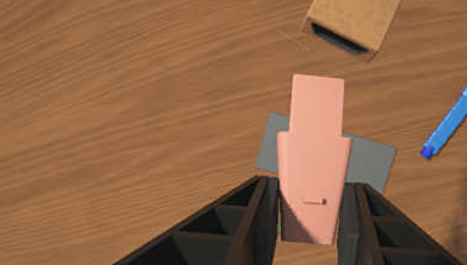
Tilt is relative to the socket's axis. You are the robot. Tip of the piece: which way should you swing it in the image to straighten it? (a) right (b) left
a
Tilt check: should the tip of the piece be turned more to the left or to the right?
right
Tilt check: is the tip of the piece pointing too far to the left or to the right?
left
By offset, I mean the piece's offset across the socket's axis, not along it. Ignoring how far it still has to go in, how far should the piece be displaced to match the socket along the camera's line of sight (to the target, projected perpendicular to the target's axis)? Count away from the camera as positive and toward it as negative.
-12 mm
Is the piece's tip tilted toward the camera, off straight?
Yes.
